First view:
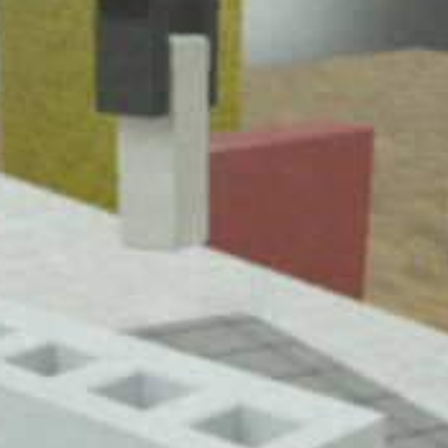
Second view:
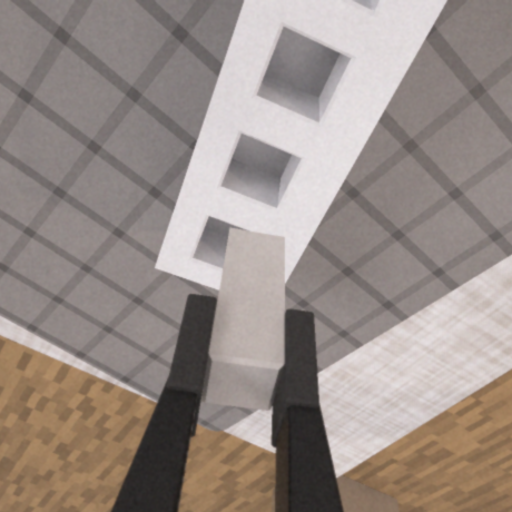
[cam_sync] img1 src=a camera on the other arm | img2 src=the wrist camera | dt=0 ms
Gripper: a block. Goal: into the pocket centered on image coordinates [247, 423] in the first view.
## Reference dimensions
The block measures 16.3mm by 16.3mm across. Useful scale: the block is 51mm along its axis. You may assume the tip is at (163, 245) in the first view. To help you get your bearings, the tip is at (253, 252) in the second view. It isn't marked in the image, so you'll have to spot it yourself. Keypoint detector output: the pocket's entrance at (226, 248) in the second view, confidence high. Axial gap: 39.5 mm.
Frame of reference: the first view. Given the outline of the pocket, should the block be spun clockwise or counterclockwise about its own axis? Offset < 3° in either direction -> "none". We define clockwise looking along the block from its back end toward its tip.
Clockwise

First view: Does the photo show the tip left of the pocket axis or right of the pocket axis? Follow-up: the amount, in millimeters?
21.8 mm left

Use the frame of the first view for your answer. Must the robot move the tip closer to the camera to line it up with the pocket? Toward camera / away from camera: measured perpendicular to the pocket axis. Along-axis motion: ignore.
Yes

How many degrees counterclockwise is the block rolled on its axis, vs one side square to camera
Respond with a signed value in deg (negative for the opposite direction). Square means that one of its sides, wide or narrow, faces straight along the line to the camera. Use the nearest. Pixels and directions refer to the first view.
-32.0

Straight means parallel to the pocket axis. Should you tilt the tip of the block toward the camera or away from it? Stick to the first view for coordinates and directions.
away

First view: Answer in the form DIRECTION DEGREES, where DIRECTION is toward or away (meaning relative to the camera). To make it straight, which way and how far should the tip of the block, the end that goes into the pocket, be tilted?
away 3.1

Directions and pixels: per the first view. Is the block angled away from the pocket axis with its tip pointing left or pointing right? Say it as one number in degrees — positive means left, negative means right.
-0.5
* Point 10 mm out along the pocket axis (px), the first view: (248, 386)
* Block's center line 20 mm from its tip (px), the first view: (163, 166)
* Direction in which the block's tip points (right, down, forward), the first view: [0.01, 0.92, 0.38]
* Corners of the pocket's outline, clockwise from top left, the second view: (208, 217), (263, 237), (243, 277), (191, 259)
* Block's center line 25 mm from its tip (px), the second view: (248, 308)
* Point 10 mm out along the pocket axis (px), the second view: (223, 264)
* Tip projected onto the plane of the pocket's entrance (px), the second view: (264, 187)
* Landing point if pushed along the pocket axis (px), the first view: (164, 388)
